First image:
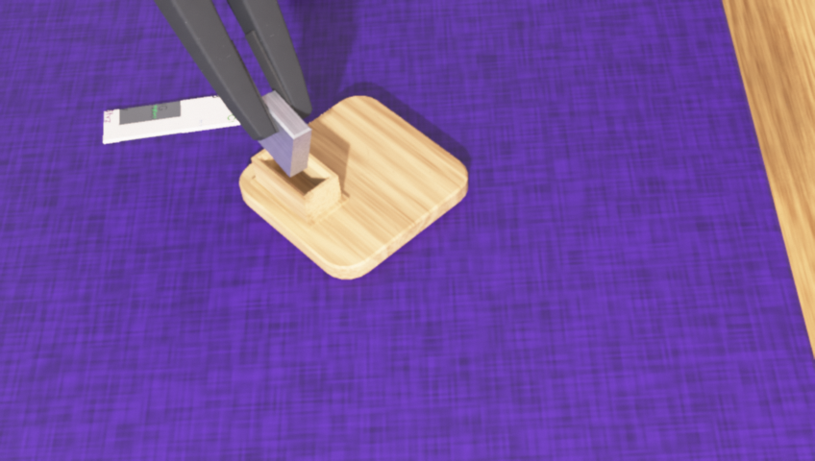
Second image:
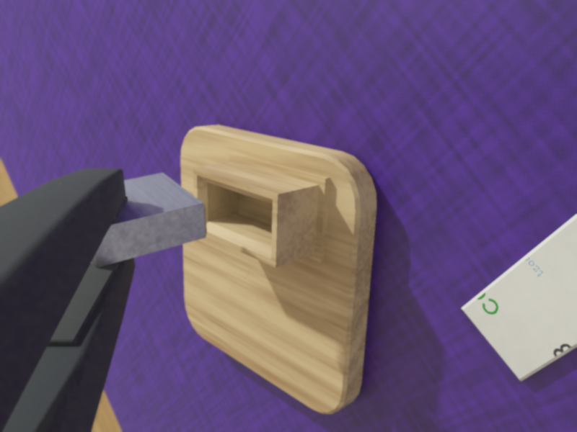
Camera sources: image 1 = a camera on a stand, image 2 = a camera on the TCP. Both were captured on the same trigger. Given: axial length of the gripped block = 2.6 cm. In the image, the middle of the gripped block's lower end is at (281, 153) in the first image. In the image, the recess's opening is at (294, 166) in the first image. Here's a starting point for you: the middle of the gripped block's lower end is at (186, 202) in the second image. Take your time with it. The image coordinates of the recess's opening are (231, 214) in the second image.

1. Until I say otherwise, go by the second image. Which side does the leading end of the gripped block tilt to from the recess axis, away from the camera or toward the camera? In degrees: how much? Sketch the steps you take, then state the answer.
If it were straight, the gripped block would be seen about 57° from end-on
It's seen about 70° from end-on
Its back end leans 70 - 57 = 13° away from the camera, so its leading end points toward the camera
=> Toward, 13°

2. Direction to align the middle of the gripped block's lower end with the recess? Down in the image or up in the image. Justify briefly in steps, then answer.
Leading end at (186, 202), recess at (231, 214)
Gap along the axis ≈ 13.1 mm
Pushed straight in, it lands at (228, 193)
Its miss has a component of 21.3 px up in the image
Scale that way ≈ 3.89 px/mm
Offset = 21.3 / 3.89 = 5.5 mm
=> Down

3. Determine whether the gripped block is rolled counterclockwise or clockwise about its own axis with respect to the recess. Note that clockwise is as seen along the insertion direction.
Clockwise
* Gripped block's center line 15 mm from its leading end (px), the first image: (283, 130)
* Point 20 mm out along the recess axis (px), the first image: (286, 133)
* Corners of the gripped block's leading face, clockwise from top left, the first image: (257, 139), (272, 132), (304, 168), (290, 176)
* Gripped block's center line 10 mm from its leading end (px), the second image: (145, 212)
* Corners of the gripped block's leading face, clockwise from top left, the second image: (167, 175), (205, 204), (207, 232), (169, 201)
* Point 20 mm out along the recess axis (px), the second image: (164, 231)
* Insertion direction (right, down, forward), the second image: [0.71, -0.19, 0.67]
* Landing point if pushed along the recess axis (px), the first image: (285, 175)

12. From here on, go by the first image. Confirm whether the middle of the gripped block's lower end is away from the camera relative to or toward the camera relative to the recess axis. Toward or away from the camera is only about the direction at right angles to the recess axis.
Toward

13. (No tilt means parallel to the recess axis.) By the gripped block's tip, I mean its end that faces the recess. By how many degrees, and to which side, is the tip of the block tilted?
10° to the left

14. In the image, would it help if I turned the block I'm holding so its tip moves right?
Yes
